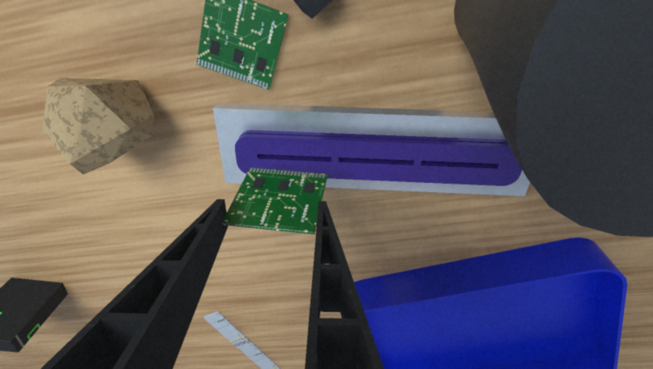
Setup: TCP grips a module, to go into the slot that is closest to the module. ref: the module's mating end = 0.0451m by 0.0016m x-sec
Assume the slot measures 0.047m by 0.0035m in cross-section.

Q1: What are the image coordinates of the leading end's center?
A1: [288, 171]
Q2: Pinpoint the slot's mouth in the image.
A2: [294, 157]
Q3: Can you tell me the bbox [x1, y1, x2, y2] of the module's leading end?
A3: [250, 167, 327, 176]
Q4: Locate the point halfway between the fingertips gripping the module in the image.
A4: [272, 213]
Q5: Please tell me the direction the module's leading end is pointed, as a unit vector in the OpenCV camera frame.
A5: [0.14, -0.63, 0.76]
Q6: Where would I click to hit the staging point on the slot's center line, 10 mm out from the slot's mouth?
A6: [291, 165]
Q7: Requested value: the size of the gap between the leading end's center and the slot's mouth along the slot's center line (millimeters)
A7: 23 mm
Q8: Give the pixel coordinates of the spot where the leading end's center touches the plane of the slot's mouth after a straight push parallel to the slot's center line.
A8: [294, 153]
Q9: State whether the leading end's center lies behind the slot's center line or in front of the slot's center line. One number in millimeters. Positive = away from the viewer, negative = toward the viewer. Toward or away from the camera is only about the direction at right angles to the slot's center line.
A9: -3
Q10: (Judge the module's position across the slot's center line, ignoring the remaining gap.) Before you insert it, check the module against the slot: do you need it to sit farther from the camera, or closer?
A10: Farther
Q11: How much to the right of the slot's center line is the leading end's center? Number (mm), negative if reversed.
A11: -1
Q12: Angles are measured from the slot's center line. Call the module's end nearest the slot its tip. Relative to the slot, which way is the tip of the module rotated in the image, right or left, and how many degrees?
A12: Right, 3 degrees
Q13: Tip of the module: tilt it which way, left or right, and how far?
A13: 3° to the left
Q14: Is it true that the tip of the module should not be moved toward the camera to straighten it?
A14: Yes
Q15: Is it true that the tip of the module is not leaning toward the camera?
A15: No
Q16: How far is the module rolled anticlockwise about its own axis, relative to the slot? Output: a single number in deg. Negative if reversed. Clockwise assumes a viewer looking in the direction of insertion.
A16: 0
